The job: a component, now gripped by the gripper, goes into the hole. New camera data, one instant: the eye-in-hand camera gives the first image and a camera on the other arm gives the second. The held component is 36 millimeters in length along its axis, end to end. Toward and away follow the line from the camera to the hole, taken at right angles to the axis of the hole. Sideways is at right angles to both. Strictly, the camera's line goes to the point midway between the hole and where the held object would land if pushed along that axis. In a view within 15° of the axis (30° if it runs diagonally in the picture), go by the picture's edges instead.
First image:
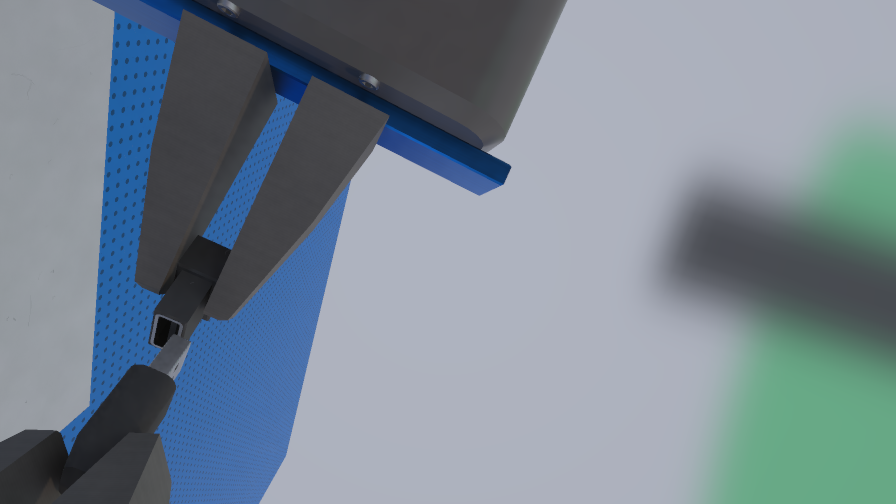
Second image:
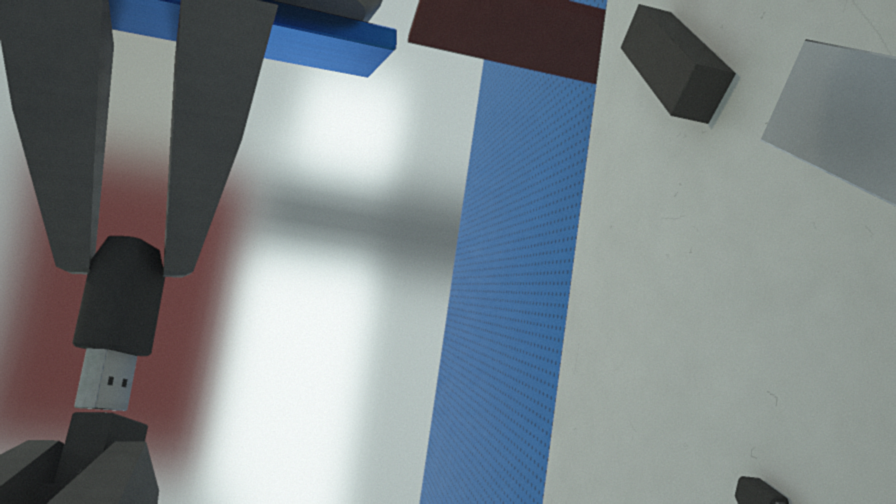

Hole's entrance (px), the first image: (166, 334)
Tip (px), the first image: (177, 352)
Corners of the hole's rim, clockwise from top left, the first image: (158, 315), (180, 324), (173, 352), (153, 343)
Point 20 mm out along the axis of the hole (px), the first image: (117, 407)
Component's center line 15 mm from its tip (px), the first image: (141, 401)
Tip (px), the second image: (101, 409)
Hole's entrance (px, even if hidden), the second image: (112, 418)
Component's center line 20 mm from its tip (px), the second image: (120, 314)
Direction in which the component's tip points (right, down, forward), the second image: [-0.04, 0.96, -0.28]
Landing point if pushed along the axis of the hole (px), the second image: (99, 419)
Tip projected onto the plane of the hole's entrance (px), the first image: (181, 345)
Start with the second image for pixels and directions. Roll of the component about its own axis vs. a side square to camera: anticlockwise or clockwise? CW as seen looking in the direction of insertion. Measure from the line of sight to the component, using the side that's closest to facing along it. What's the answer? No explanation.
Clockwise
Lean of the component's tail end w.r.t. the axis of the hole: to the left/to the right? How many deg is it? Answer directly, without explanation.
2° left
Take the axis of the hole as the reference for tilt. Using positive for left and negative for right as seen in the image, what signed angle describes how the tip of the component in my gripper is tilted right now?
-2°
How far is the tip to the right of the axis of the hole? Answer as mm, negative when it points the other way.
-2
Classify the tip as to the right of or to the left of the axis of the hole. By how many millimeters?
2 mm left
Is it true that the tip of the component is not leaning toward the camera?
Yes
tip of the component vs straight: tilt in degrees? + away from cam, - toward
+8°
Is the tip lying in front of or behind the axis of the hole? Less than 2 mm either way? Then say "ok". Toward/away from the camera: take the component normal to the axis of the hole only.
Behind
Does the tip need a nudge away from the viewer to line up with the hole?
No
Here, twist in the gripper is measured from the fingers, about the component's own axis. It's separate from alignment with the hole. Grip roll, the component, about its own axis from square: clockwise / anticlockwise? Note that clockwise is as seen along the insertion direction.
Clockwise
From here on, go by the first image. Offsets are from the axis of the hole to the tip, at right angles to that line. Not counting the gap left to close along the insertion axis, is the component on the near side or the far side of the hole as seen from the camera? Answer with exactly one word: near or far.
far
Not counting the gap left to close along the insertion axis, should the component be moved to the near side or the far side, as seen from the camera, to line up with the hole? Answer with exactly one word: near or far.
near
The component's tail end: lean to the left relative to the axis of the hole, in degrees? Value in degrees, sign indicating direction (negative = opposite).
3
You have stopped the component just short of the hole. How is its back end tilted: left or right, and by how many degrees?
Left, 3°
